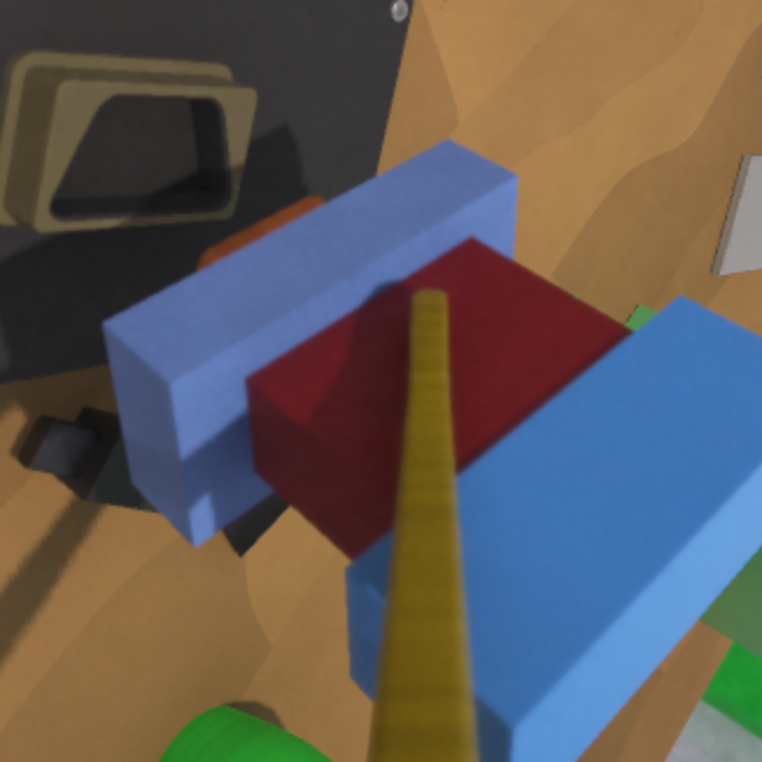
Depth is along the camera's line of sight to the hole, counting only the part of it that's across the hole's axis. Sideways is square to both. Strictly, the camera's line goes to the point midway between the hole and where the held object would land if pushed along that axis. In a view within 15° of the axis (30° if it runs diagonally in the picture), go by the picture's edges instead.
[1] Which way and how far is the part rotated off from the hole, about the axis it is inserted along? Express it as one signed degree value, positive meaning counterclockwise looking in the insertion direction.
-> +23.8°
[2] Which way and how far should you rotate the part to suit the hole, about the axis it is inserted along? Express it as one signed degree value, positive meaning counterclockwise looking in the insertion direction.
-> -23.8°
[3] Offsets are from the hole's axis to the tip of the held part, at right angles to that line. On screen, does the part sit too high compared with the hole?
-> No
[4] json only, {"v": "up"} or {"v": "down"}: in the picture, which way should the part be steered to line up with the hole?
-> {"v": "up"}
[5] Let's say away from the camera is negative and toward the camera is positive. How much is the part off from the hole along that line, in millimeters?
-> -4.1 mm
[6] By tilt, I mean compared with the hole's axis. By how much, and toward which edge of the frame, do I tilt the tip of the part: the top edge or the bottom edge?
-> 5.5° toward the bottom edge
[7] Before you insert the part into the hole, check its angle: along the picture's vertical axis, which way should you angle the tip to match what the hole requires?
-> Down
